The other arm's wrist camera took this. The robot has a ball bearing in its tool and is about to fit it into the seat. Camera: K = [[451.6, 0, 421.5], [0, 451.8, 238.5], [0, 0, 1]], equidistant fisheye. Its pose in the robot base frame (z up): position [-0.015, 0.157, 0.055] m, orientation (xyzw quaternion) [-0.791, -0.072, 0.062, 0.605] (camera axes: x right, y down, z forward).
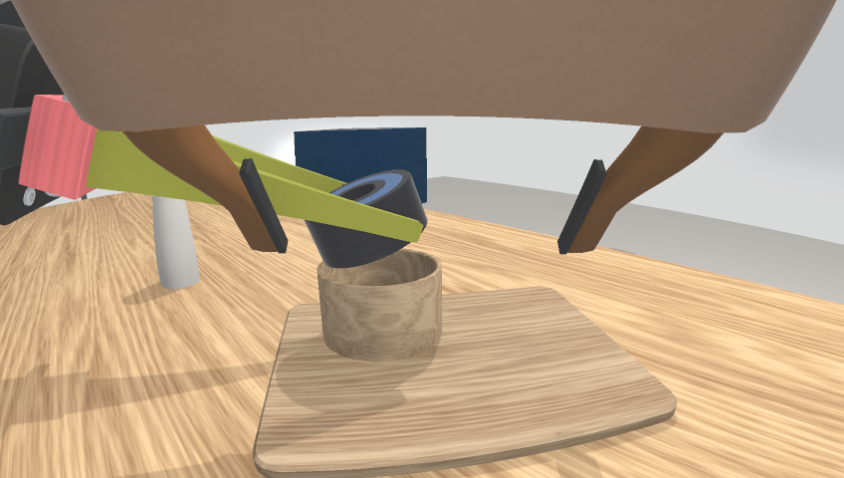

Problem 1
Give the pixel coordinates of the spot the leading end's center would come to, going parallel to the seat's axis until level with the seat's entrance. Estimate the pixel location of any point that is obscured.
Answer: (375, 263)
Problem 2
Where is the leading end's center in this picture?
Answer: (374, 237)
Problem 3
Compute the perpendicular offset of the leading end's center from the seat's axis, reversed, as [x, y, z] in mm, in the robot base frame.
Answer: [1.6, -0.9, 0.0]
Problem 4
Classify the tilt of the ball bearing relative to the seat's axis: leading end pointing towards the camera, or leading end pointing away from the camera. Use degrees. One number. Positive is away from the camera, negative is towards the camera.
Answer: 7
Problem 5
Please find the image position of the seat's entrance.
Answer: (379, 265)
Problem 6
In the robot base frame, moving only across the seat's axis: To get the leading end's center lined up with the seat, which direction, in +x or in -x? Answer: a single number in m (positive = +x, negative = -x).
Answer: 0.0016
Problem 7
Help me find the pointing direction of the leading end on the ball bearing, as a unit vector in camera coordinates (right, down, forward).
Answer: [0.32, 0.86, 0.39]
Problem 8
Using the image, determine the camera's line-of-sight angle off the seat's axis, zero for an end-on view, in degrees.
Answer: 72°
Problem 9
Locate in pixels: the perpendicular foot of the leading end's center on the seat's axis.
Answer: (378, 238)
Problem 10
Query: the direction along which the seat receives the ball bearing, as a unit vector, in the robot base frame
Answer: [0.00, 0.00, -1.00]
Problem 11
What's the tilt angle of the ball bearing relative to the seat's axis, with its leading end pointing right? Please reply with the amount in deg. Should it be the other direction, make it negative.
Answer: 19
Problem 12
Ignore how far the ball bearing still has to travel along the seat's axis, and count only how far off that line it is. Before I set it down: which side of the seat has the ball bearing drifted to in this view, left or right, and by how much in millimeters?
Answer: Left, 1.2 millimeters
